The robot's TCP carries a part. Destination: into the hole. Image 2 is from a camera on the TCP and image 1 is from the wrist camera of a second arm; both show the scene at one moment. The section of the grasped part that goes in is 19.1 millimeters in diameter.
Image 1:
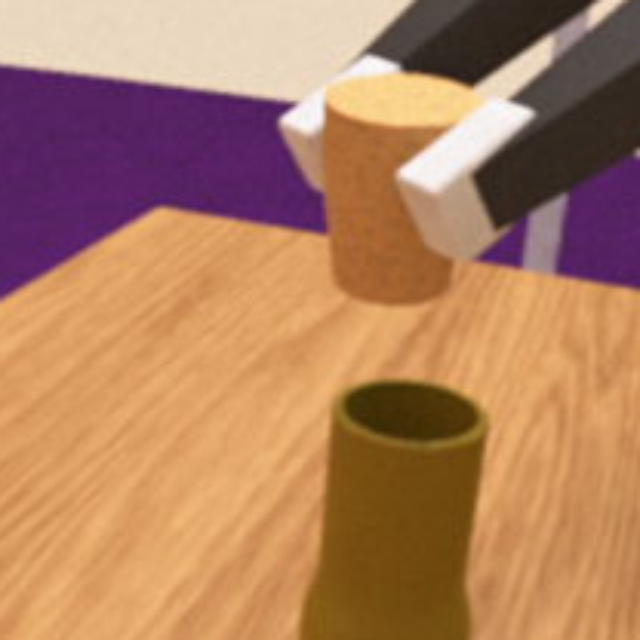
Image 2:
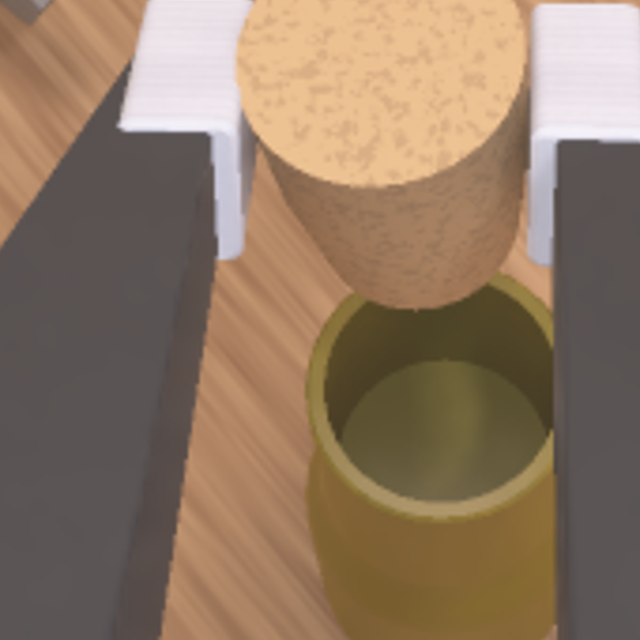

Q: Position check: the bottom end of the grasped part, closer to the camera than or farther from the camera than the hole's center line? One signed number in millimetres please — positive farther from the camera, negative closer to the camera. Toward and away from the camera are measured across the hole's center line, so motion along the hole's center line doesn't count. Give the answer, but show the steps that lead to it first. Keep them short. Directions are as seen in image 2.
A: Image 2: bottom at (419, 217), hole at (441, 386)
Image 1: bottom at (391, 278), hole at (411, 410)
Let g be the gap along the axis, d the offset away from image 2's camera, and s the offset to the right in image 2
s ≈ -1.3 mm
In image 2 it looks 13.2 mm out along the axis: 0.28 g + 0.96 d + 0.01 s = 13.2
In image 1 it looks 17.3 mm out along the axis: 0.9 g - 0.29 d + 0.32 s = 17.3
Solving: g = 22.0 mm, d = 7.3 mm
Answer: 7.3
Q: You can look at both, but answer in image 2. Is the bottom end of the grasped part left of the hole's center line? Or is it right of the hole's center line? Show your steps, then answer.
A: Bottom at (419, 217), hole at (441, 386)
Gap along the axis ≈ 21.9 mm
Pushed straight in, it lands at (423, 303)
Its miss has a component of 15.0 px left
Scale that way ≈ 11.74 px/mm
Offset = 15.0 / 11.74 = 1.3 mm
Answer: Left
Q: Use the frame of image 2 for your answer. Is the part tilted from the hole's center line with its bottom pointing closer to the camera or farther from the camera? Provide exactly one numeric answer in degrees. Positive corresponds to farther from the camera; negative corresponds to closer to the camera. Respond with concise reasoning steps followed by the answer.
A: Bottom at (419, 217)
20 mm back along its center line: (389, 94)
If it were straight, that would be at (414, 121)
The difference has a component of 28.9 px farther from the camera
At about 13.04 px/mm, that's 28.9 / 13.04 = 2.2 mm
Its back end leans asin(2.2 / 20) = 6° that way, so its bottom points closer to the camera
Answer: -6
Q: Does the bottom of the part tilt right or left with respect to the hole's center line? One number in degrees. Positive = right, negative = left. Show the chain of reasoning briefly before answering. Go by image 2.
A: Bottom at (419, 217)
20 mm back along its center line: (389, 94)
If it were straight, that would be at (414, 121)
The difference has a component of 24.2 px left
At about 14.1 px/mm, that's 24.2 / 14.1 = 1.7 mm
Its back end leans asin(1.7 / 20) = 5° that way, so its bottom points right
Answer: 5
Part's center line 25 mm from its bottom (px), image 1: (403, 102)
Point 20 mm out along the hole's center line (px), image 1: (426, 281)
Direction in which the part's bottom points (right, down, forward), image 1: [-0.06, 0.89, 0.46]
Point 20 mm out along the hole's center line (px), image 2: (439, 314)
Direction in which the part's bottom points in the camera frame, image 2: [0.08, 0.48, 0.87]
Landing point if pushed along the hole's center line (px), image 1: (376, 424)
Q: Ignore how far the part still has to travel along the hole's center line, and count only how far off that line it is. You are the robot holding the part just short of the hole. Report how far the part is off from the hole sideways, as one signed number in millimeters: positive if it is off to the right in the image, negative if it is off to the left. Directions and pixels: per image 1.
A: -4.8 mm
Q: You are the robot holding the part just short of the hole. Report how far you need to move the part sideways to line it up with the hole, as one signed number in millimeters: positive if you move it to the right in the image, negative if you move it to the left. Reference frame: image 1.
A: +4.8 mm
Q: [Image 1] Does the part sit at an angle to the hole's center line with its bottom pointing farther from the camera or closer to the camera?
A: Farther
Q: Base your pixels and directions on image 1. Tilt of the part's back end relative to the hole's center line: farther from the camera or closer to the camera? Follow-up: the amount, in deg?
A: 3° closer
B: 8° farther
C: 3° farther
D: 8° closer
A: D
